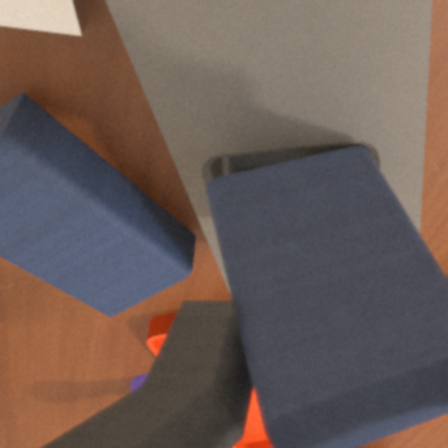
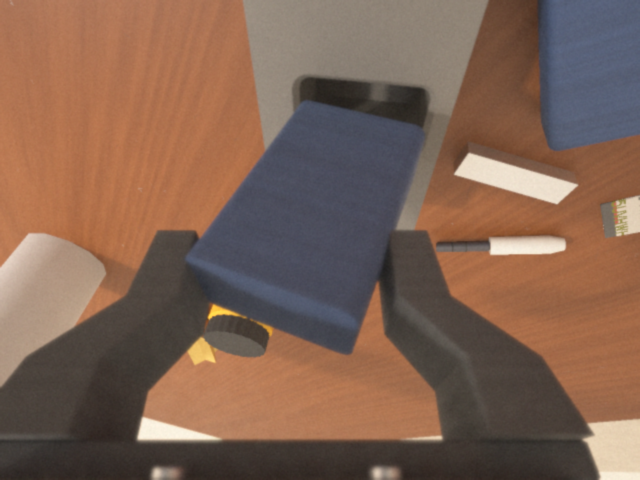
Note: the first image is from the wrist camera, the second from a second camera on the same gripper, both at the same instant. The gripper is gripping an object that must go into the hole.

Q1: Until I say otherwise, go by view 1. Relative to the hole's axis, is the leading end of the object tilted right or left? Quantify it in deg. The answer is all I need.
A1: Left, 12°
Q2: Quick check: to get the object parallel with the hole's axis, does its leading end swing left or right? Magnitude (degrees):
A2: Right, 12°
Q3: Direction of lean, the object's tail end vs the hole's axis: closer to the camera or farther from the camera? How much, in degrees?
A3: Closer, 1°
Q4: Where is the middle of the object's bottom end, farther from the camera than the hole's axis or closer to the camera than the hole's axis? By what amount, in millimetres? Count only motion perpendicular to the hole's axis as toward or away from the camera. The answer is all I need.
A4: Closer, 3.9 mm
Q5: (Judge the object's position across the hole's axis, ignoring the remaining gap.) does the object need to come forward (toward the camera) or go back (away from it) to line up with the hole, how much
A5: back, 3.9 mm
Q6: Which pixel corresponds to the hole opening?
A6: [297, 192]
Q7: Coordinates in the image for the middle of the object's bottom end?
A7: [296, 199]
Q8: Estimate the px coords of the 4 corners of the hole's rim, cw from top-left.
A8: [205, 163], [371, 146], [374, 216], [231, 233]
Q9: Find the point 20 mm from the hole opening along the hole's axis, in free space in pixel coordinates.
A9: [301, 242]
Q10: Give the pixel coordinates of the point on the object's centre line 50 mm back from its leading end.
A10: [358, 347]
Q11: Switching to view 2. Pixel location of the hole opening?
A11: [360, 118]
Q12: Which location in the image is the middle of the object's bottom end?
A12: [357, 143]
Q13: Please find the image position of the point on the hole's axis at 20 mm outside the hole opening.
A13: [353, 157]
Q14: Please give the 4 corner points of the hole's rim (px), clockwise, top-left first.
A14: [297, 78], [433, 91], [417, 154], [300, 141]
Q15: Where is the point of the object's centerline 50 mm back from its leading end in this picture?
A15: [296, 258]
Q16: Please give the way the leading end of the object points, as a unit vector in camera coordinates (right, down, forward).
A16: [0.37, -0.74, 0.56]
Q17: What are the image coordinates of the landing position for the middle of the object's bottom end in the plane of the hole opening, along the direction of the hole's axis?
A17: [360, 128]
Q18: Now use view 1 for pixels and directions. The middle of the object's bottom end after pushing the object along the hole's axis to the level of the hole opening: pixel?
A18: [294, 180]
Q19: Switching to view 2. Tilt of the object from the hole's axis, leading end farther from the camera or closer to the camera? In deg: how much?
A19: Closer, 1°
